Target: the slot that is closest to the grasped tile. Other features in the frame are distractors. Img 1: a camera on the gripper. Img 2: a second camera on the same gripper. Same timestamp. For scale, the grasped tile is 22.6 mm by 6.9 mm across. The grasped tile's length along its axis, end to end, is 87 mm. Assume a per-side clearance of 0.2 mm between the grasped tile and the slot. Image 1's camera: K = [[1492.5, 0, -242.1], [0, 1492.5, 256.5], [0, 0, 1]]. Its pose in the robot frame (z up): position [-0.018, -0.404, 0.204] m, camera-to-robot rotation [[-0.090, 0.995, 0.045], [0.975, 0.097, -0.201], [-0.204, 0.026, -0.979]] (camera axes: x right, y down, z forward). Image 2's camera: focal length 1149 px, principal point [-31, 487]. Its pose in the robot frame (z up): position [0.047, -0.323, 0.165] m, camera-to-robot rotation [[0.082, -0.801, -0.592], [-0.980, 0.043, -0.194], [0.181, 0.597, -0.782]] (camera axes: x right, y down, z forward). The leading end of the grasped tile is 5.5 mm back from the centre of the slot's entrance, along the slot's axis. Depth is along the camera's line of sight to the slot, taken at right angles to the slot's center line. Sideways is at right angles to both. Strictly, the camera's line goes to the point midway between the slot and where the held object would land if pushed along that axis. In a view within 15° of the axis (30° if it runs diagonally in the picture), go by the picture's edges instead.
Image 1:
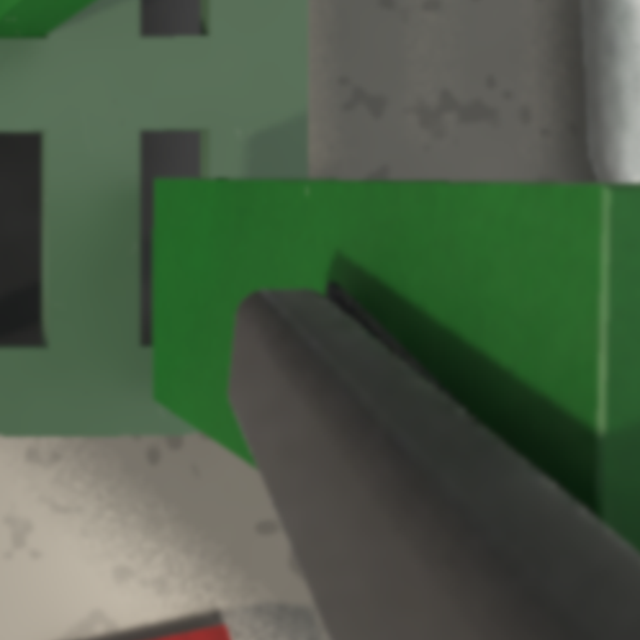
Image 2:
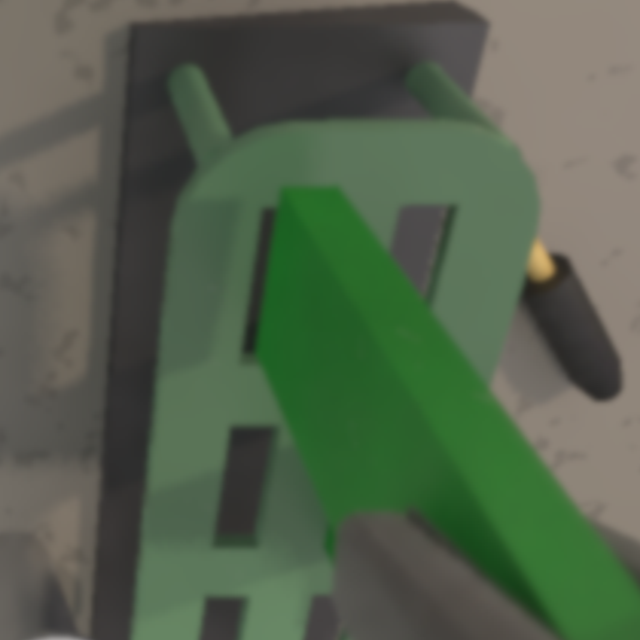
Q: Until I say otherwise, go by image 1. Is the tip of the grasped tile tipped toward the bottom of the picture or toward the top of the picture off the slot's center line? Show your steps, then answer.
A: Tip at [186, 289]
50 mm back along its center line: [367, 345]
If it were straight, that would be at [384, 322]
The difference has a component of 22.8 px toward the bottom of the picture
At about 14.54 px/mm, that's 22.8 / 14.54 = 1.6 mm
Its back end leans asin(1.6 / 50) = 2° that way, so its tip points toward the top of the picture
Final answer: Up
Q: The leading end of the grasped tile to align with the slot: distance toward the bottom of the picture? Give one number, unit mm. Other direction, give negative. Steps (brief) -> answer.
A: Tip at [186, 289], slot at [174, 238]
Gap along the axis ≈ 5.5 mm
Pushed straight in, it lands at [172, 286]
Its miss has a component of 48.6 px toward the bottom of the picture
Scale that way ≈ 9.45 px/mm
Offset = 48.6 / 9.45 = 5.1 mm
Final answer: -5.1
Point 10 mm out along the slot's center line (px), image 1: [201, 239]
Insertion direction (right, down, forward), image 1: [0.02, -0.02, 1.00]
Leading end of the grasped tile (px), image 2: [294, 273]
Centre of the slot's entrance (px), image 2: [277, 289]
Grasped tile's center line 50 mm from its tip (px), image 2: [433, 518]
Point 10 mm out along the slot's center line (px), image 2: [294, 328]
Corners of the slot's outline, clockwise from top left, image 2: [261, 206], [320, 206], [292, 365], [238, 366]
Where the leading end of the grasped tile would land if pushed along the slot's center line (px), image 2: [285, 253]
